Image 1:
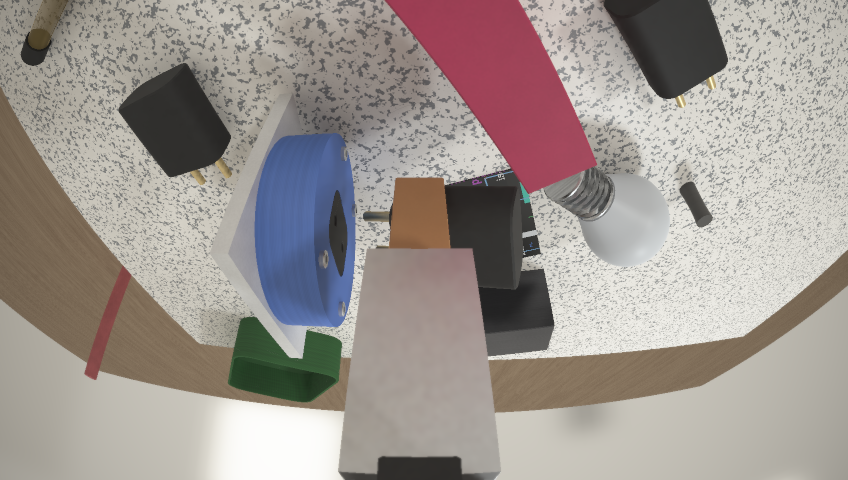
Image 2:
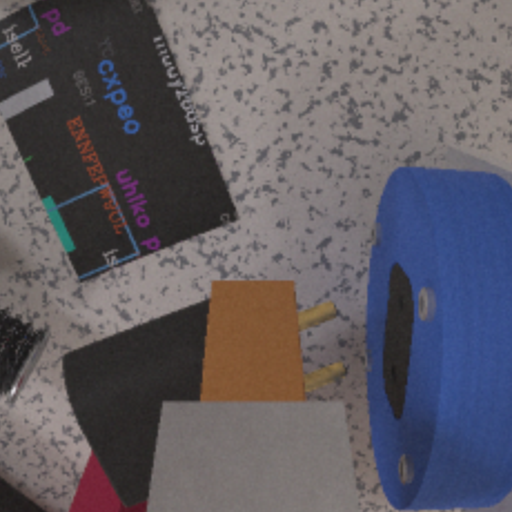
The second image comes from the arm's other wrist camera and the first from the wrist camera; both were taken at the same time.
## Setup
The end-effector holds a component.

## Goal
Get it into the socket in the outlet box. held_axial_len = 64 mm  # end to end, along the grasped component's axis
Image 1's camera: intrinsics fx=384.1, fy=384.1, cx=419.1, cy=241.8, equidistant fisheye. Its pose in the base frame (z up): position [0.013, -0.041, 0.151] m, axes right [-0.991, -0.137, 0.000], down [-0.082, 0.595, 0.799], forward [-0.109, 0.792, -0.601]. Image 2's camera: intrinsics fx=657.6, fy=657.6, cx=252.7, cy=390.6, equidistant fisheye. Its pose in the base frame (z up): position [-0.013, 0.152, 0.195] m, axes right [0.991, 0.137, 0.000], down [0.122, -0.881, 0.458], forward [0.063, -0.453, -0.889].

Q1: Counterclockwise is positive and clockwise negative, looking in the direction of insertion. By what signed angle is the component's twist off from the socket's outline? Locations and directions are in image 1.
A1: -13°

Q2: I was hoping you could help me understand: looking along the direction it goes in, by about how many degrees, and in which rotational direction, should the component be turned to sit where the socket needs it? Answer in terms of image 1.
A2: 13° counterclockwise

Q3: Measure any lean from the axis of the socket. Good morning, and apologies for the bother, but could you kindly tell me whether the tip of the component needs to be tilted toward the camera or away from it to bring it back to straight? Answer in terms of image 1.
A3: Toward

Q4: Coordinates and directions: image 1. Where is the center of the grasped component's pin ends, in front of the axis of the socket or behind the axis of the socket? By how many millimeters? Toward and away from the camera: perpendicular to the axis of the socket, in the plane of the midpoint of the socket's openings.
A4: 0 mm

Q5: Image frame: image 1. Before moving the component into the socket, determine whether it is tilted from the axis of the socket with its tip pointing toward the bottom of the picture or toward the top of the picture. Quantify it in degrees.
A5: 2° up

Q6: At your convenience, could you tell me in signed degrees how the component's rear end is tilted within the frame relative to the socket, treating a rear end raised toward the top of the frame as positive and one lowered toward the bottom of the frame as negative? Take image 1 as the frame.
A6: -2°
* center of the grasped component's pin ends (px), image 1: [371, 233]
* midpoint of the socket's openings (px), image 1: [339, 234]
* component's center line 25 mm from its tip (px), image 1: [424, 235]
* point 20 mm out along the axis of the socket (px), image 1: [384, 234]
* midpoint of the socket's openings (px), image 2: [396, 340]
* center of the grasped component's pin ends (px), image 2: [339, 339]
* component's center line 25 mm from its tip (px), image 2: [245, 375]
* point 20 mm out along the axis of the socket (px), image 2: [316, 339]
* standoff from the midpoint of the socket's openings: 14 mm
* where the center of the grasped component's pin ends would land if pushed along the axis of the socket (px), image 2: [396, 340]
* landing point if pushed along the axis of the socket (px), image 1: [339, 233]
